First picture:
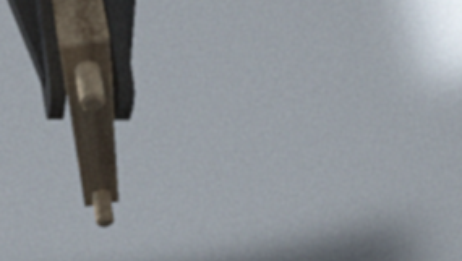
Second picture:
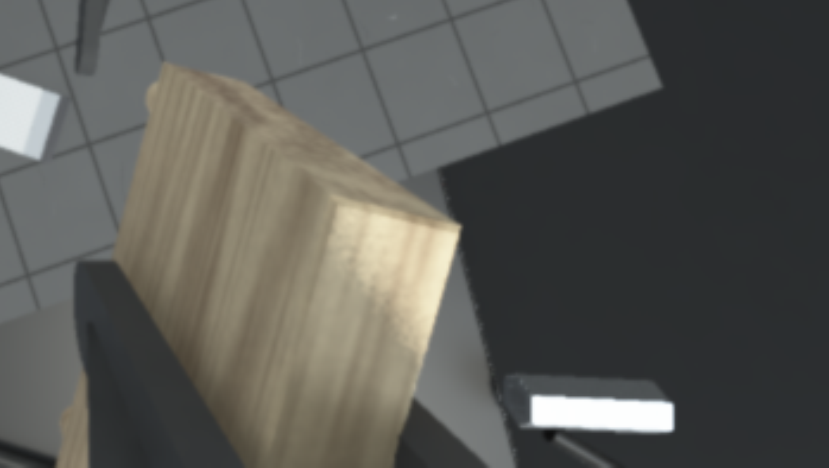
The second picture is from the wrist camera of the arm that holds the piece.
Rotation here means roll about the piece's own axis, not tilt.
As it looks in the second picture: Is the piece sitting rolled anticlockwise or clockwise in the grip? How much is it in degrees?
clockwise, 14°
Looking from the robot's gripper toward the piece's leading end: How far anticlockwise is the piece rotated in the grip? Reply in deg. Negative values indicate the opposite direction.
-14
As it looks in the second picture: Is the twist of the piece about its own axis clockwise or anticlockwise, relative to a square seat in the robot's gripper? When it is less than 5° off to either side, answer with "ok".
clockwise
